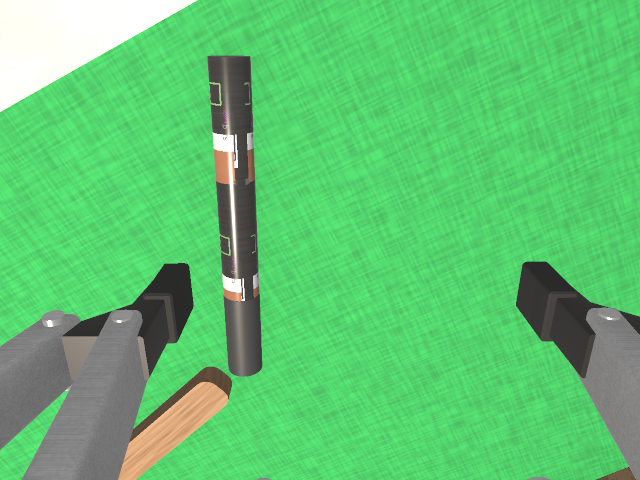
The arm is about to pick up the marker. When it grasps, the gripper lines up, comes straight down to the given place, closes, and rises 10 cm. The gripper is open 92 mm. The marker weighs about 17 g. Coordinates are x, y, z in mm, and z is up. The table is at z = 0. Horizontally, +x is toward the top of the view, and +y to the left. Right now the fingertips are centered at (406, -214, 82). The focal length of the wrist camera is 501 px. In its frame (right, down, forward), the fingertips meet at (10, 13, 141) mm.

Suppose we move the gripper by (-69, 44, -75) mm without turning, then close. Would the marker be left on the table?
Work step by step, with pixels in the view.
Open fingertips: (149, 343) and (344, 342)
Their height above the table: 8 mm
Way in: clear.
The fingers overlap it by 9 mm from their tips.
Width at the pads: 16 mm
Once gripped, the pads press on it head-on.
Weight: about 17 g
Center of mass: (238, 231), 57 mm horizontally from the middle of where it's gripped
The pads can hold that.
Answer: No

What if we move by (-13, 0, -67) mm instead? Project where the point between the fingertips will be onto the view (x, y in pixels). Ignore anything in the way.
(343, 238)

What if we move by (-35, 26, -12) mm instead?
(271, 362)

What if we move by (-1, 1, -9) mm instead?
(348, 275)

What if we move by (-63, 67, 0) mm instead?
(146, 455)

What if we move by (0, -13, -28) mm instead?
(389, 246)

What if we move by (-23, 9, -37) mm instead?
(321, 293)

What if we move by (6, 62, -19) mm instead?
(151, 240)

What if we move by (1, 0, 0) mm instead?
(355, 283)
